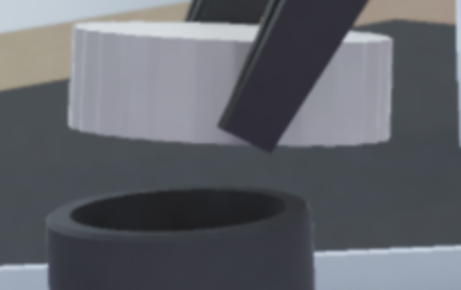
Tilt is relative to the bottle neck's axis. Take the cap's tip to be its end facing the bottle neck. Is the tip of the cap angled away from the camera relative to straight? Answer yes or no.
no

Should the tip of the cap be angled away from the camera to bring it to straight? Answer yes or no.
yes

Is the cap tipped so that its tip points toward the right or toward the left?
Its tip points toward the left.

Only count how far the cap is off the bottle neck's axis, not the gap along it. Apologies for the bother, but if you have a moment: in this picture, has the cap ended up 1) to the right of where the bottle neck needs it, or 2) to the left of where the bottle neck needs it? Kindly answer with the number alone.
1
